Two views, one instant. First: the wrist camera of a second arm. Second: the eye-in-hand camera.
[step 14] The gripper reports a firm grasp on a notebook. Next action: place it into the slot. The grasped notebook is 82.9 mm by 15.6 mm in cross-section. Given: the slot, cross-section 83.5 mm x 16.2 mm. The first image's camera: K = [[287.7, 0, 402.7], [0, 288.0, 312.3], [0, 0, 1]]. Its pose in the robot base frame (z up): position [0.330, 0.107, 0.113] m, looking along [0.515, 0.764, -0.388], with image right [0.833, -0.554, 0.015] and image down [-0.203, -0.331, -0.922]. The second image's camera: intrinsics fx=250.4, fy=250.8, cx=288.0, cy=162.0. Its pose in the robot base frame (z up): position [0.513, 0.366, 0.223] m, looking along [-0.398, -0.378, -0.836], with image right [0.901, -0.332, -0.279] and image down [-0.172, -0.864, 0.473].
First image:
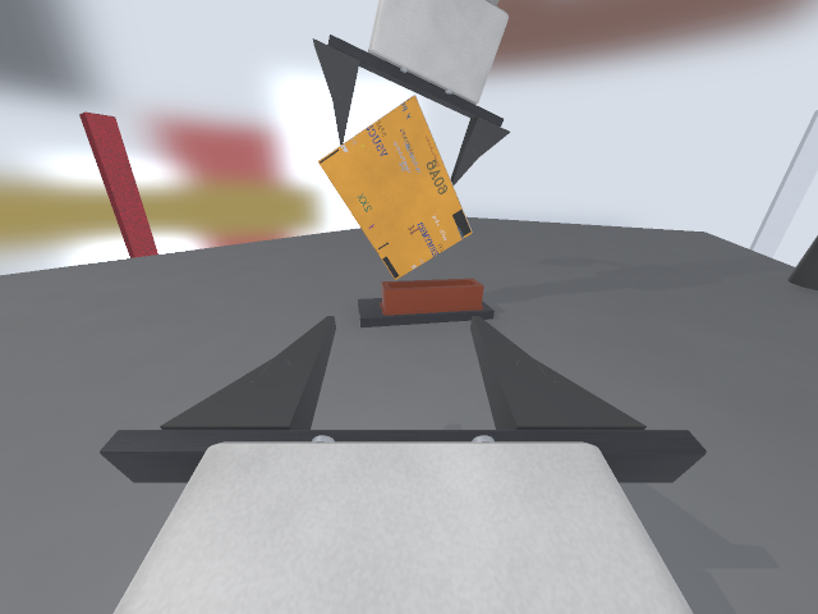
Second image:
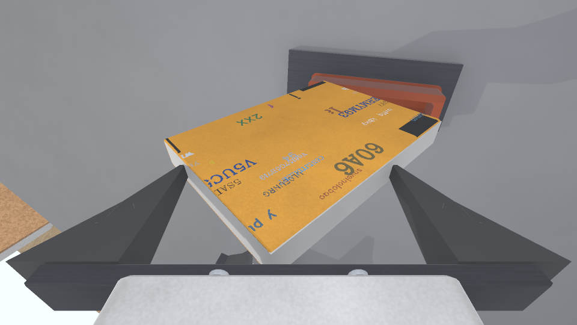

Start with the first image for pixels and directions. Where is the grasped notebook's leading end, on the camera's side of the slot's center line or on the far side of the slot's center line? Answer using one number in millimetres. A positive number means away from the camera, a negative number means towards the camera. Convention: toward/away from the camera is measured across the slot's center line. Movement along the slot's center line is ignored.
6.5
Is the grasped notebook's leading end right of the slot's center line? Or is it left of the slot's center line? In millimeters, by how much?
left, 2.5 mm
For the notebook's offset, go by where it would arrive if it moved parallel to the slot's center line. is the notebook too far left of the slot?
yes
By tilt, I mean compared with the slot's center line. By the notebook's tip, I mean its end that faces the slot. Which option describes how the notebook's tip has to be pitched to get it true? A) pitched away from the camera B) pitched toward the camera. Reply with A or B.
B
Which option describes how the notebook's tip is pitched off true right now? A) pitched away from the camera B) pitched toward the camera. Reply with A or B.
A
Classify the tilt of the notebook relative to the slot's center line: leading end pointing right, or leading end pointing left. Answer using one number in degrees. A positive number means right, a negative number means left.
28
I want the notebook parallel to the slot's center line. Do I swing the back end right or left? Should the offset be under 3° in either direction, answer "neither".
right
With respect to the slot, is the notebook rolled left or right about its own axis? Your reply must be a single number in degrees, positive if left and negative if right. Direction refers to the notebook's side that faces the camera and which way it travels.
1
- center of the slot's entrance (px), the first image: (432, 283)
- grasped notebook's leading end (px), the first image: (431, 254)
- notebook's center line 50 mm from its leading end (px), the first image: (406, 207)
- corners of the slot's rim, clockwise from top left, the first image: (387, 283), (470, 279), (476, 284), (390, 288)
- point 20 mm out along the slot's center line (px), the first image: (433, 263)
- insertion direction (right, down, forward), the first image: [-0.01, 0.92, 0.39]
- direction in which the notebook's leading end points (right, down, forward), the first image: [0.48, 0.69, 0.54]
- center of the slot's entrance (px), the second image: (369, 106)
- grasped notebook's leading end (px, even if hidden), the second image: (370, 108)
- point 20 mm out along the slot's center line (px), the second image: (369, 115)
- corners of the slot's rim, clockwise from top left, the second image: (315, 89), (434, 103), (427, 125), (313, 109)
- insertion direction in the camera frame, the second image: [0.28, -0.47, 0.84]
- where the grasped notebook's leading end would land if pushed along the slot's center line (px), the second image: (370, 97)
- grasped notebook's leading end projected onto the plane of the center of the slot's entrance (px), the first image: (429, 281)
